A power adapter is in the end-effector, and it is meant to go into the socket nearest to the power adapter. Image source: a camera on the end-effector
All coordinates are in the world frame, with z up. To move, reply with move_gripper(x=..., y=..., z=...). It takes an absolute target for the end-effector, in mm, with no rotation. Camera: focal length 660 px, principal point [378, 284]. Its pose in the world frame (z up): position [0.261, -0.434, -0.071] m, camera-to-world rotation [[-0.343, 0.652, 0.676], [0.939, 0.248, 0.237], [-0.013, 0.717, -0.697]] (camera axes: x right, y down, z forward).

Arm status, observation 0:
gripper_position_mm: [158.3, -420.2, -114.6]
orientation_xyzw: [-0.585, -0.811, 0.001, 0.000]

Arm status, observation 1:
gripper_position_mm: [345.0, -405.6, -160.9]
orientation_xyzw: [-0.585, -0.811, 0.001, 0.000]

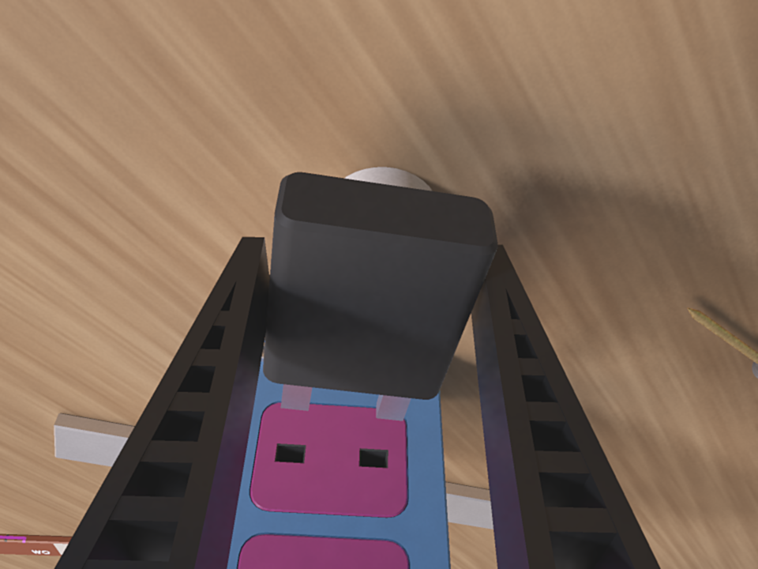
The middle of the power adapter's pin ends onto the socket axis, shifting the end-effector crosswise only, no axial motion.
move_gripper(x=345.4, y=-407.1, z=-163.8)

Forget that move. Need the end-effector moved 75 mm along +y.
move_gripper(x=345.0, y=-330.6, z=-160.9)

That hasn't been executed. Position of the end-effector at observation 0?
[158.3, -420.2, -114.6]

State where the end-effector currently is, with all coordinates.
[345.0, -405.6, -160.9]
